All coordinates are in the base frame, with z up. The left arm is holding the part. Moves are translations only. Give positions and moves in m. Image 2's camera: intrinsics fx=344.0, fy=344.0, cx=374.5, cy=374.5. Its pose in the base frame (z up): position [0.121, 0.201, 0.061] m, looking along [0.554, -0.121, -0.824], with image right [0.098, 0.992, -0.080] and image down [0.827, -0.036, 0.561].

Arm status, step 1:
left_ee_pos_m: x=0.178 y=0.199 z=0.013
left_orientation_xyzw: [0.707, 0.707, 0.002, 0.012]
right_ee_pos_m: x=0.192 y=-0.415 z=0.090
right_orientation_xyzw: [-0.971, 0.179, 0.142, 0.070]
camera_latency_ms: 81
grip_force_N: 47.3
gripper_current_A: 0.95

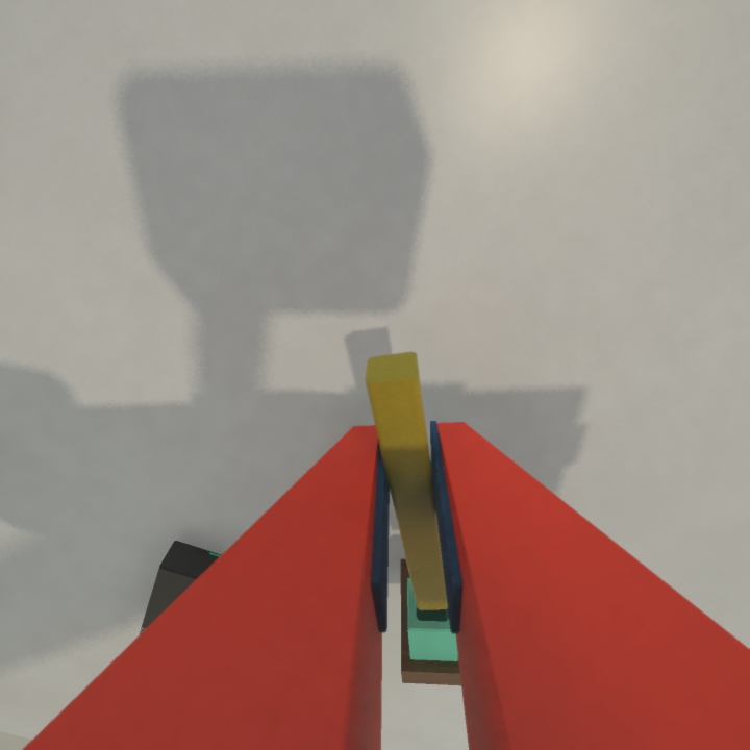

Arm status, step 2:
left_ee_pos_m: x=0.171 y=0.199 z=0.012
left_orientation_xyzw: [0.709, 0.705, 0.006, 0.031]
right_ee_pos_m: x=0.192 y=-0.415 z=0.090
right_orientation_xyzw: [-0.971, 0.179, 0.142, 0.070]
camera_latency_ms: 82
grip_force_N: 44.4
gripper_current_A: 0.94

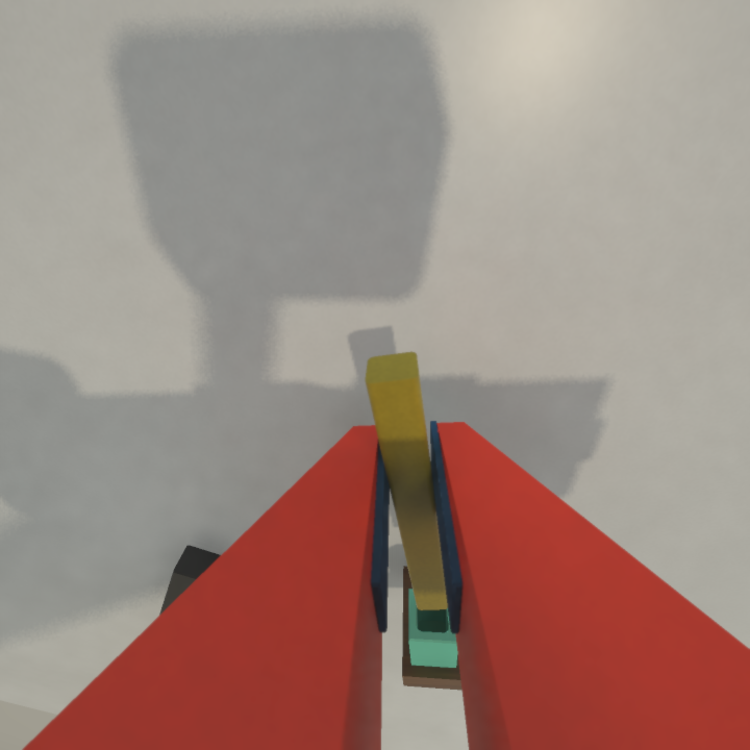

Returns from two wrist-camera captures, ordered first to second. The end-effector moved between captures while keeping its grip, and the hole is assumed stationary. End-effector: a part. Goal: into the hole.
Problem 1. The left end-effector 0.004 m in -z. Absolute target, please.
x=0.171 y=0.199 z=0.008
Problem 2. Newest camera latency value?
82 ms
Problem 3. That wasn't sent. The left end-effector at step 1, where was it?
x=0.178 y=0.199 z=0.013
